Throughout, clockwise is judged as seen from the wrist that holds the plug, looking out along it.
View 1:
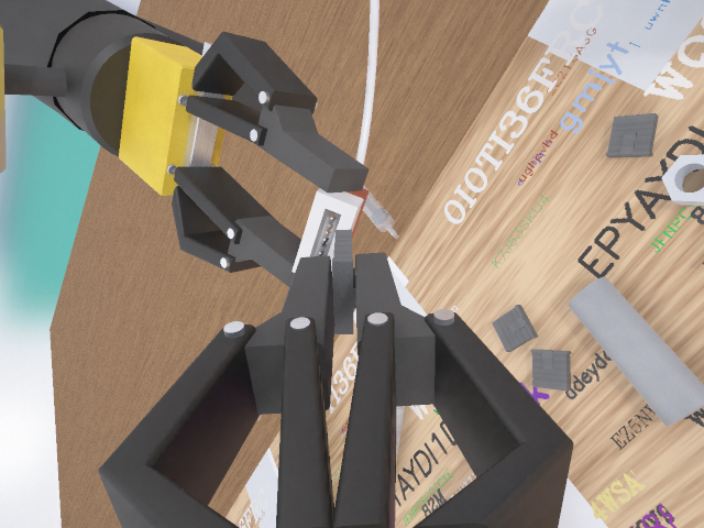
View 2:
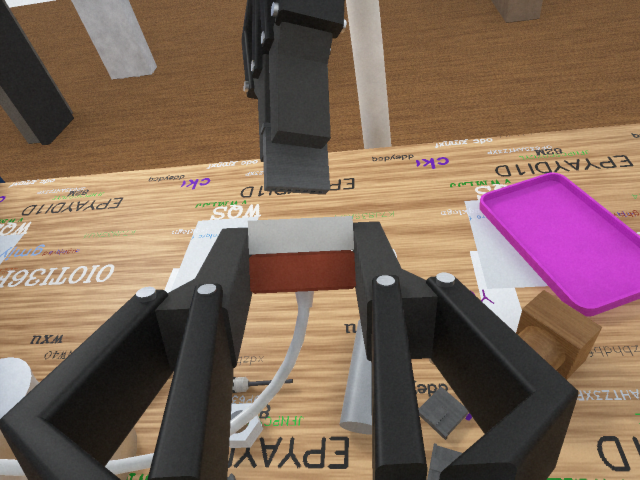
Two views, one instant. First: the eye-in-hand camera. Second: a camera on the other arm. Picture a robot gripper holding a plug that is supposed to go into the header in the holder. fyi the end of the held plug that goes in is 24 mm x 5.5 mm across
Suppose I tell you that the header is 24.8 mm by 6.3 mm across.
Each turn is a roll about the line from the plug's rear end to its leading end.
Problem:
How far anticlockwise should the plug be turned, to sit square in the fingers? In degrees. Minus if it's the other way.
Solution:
+3
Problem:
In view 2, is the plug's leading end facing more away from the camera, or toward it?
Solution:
toward
